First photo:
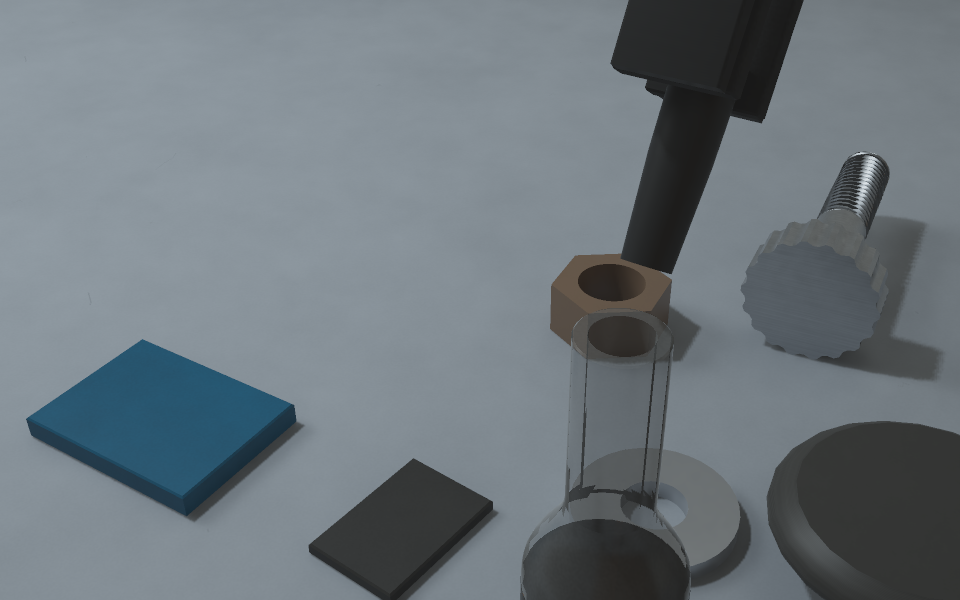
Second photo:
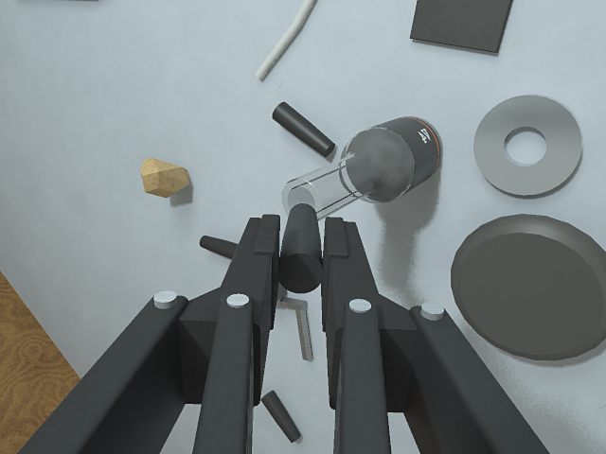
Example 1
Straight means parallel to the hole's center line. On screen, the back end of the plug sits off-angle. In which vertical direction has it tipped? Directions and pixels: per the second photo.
Down

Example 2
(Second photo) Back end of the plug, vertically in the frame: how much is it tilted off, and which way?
18.9°, down

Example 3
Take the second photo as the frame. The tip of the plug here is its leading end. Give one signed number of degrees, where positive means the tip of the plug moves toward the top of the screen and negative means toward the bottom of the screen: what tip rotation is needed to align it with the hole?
-18.9

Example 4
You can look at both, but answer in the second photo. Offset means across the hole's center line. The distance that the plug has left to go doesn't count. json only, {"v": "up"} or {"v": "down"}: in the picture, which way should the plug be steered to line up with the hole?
{"v": "up"}

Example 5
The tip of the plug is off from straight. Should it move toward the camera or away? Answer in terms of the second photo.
toward

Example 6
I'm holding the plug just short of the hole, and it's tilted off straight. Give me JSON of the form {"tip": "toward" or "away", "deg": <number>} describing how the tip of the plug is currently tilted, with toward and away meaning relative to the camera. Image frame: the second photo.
{"tip": "away", "deg": 28.2}

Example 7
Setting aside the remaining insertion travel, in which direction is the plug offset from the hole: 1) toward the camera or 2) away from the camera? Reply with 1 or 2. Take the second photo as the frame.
1

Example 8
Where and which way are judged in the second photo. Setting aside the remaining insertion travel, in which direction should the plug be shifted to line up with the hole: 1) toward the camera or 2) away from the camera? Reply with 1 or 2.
2

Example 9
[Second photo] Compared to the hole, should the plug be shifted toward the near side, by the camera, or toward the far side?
Toward the far side, 7.3 mm.
